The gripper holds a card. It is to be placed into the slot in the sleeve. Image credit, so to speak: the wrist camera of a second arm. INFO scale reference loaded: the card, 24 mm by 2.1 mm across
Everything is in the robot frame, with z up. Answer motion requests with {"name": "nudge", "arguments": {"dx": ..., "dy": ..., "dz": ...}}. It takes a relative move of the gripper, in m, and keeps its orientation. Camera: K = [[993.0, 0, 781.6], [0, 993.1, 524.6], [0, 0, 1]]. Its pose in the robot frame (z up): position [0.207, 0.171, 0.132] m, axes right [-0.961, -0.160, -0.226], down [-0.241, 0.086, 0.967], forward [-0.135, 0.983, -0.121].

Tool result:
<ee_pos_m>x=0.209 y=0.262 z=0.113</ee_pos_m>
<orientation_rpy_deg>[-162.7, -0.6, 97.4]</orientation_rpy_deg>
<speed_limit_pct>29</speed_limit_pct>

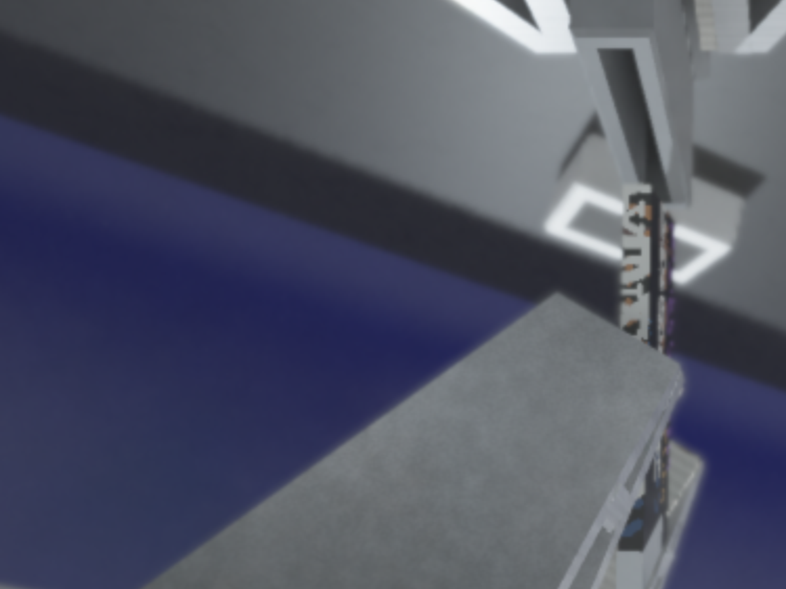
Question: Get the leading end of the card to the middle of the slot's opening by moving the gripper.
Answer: {"name": "nudge", "arguments": {"dx": 0.002, "dy": -0.002, "dz": -0.004}}
